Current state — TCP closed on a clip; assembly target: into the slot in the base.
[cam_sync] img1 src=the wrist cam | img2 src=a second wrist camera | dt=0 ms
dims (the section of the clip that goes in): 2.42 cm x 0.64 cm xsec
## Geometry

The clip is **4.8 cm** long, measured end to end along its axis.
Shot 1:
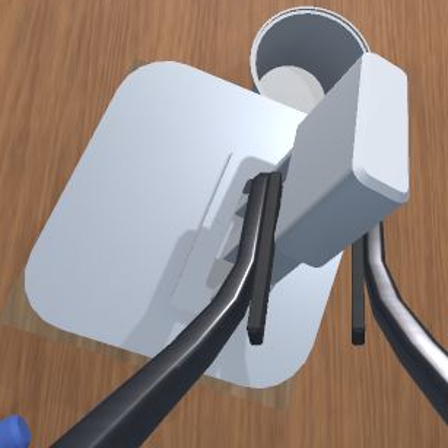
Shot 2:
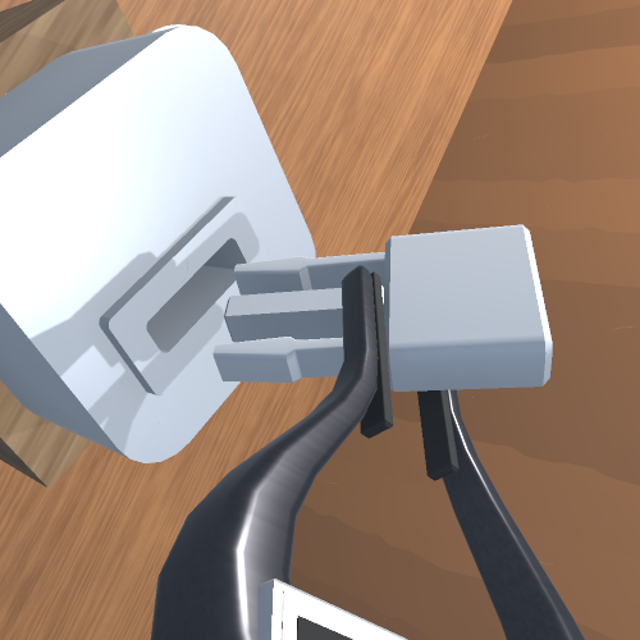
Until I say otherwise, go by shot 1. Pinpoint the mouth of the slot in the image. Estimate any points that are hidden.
[242, 235]
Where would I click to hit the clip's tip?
[239, 255]
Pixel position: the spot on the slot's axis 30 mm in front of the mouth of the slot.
[261, 226]
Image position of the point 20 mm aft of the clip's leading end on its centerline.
[290, 206]
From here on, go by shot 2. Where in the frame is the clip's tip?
[229, 320]
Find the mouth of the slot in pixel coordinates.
[199, 294]
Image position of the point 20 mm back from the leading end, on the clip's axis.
[350, 312]
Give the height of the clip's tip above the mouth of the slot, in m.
0.0125 m
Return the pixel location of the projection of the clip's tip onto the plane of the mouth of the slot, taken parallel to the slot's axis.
[181, 310]
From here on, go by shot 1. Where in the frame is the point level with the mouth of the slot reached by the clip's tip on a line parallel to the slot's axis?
[233, 256]
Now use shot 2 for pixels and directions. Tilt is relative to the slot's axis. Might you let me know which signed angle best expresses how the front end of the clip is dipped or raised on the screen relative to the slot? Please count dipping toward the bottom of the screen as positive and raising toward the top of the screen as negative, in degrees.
+14°
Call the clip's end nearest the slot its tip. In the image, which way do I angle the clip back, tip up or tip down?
Tip up
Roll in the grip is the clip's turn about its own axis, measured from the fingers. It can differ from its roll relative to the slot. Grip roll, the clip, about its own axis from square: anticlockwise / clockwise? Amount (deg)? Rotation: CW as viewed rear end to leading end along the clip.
Clockwise, 5 degrees
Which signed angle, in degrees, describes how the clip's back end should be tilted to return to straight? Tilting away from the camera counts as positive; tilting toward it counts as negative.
-29°
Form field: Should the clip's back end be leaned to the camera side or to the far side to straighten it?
The back end should be leaned 29° to the camera side.
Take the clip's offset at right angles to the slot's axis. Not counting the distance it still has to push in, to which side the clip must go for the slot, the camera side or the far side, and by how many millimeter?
To the far side, 3.4 mm.
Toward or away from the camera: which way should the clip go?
Away from the camera
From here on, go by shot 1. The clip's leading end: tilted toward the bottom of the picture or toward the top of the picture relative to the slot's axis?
Down
